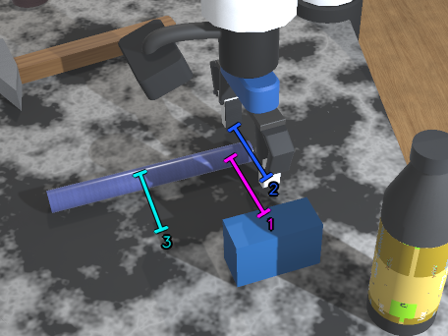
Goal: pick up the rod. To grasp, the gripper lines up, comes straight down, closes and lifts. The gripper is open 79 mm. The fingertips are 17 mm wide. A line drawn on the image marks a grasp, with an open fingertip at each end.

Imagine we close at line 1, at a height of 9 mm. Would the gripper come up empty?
Yes.
